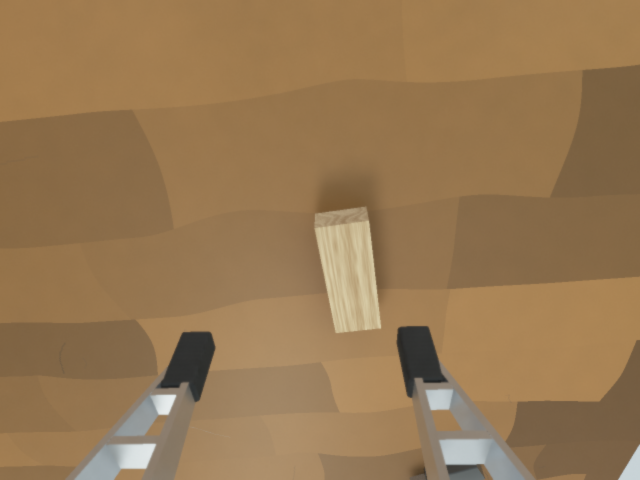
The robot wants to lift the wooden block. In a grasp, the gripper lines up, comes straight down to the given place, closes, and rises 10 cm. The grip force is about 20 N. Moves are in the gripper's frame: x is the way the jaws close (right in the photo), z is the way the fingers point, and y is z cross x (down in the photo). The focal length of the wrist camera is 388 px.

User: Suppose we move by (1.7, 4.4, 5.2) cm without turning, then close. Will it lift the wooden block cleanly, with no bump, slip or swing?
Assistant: Yes.
